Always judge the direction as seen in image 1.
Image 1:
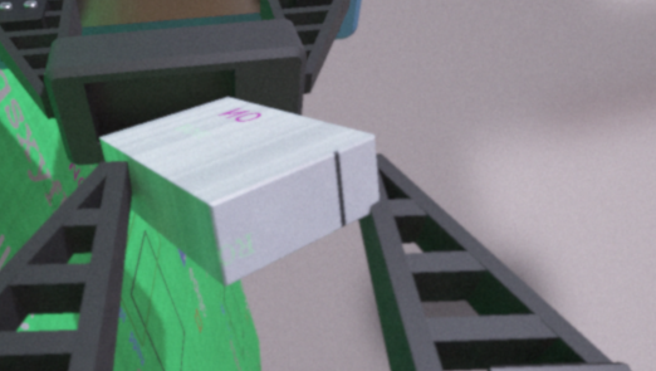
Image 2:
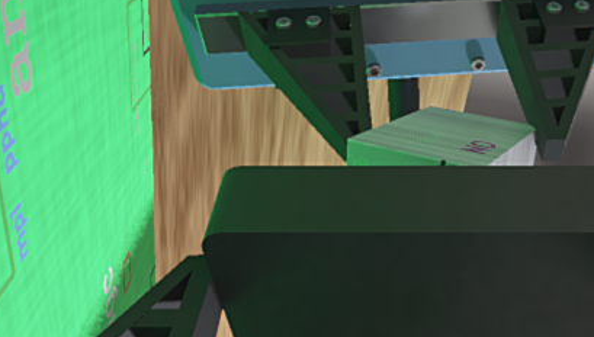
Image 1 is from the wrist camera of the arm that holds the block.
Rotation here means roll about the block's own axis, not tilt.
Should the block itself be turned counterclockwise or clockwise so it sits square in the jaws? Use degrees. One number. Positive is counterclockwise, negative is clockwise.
-9

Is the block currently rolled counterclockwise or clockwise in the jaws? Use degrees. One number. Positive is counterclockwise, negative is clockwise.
+9
